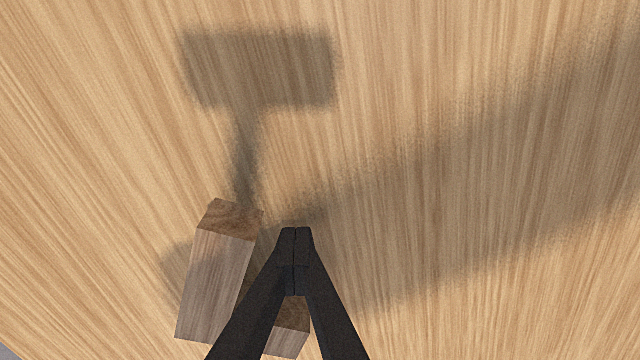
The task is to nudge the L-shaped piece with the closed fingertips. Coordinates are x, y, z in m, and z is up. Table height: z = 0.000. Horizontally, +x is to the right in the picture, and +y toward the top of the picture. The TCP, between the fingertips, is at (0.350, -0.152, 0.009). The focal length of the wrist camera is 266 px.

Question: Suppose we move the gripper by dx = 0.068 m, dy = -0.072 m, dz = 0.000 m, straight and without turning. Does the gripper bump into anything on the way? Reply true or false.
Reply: false

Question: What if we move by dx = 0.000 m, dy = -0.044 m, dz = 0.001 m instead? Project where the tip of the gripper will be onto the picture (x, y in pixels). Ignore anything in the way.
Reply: (299, 298)

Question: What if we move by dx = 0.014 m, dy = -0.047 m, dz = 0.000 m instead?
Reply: (322, 299)
